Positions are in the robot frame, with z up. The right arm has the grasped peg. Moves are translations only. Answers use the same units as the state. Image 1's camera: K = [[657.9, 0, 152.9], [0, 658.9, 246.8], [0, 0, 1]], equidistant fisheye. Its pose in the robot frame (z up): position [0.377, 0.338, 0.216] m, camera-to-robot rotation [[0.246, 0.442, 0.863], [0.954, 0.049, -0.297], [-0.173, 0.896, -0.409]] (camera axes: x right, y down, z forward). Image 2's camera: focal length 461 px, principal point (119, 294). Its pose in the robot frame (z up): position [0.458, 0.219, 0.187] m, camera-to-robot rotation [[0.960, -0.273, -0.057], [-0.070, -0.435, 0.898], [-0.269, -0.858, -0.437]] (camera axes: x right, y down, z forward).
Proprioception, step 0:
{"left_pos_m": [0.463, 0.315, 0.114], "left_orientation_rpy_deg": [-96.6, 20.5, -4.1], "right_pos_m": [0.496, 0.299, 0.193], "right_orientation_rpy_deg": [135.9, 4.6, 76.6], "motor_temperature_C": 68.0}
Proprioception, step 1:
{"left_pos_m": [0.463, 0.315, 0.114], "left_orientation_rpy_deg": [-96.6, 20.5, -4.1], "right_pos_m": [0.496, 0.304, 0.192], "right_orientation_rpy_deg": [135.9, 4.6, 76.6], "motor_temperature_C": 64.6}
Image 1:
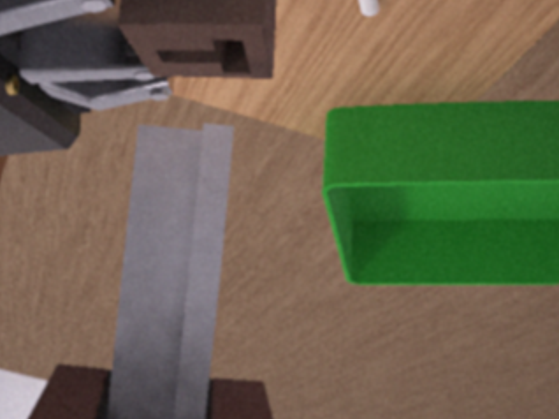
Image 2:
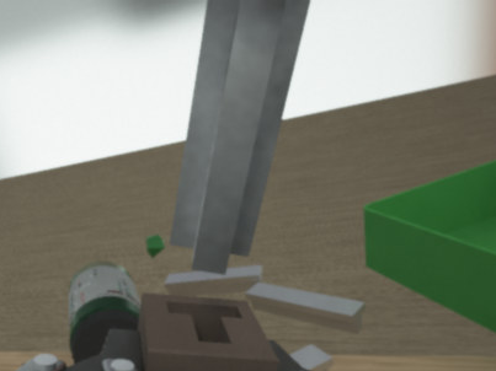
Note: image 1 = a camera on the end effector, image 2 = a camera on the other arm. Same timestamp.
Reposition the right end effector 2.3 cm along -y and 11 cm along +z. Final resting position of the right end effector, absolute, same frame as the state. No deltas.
[0.496, 0.281, 0.302]
